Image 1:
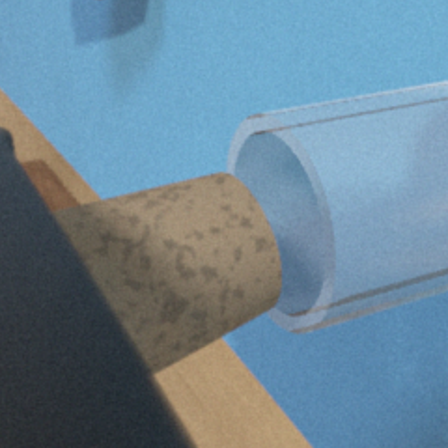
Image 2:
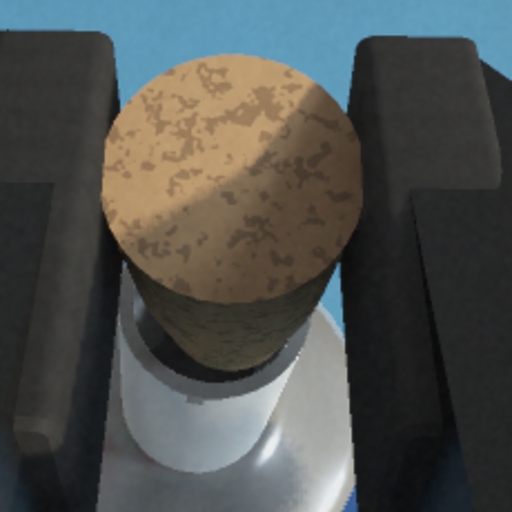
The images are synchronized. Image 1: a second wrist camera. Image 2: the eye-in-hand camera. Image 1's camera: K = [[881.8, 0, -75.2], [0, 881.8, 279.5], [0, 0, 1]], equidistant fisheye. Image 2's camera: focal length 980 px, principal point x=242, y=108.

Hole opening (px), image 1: x=275, y=224
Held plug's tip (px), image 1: x=241, y=242
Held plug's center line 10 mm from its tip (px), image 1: x=136, y=282
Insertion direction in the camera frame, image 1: [0.97, -0.22, 0.07]
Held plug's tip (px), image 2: x=230, y=305
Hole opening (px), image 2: x=215, y=300
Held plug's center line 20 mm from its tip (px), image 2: x=231, y=242
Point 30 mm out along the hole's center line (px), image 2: x=243, y=162
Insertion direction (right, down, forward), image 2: [-0.09, 0.51, 0.85]
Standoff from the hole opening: 4.8 mm
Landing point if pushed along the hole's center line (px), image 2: x=226, y=321
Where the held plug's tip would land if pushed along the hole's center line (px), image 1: x=289, y=230

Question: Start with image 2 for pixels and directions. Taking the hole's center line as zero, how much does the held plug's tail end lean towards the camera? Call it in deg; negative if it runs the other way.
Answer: 7

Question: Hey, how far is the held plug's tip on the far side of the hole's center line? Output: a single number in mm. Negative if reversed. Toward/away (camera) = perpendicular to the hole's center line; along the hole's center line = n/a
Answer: -1.9

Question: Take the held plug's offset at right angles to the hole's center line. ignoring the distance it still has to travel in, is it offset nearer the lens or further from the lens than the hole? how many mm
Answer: nearer the lens, 1.9 mm

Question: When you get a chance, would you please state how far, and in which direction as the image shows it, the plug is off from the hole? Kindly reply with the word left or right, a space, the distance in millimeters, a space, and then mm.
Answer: right 1.5 mm

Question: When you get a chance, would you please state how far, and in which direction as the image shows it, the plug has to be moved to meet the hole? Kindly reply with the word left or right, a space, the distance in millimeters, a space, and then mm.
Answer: left 1.5 mm

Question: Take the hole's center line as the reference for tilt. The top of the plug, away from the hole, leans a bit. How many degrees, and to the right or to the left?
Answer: 3° to the left

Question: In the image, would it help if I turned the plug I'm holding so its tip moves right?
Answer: No

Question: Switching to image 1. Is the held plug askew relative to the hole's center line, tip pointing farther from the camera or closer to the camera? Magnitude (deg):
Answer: 1° farther

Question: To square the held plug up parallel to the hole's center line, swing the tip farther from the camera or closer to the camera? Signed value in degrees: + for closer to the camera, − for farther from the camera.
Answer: 1

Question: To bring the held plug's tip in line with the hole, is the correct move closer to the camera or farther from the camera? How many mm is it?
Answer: 2.3 mm farther
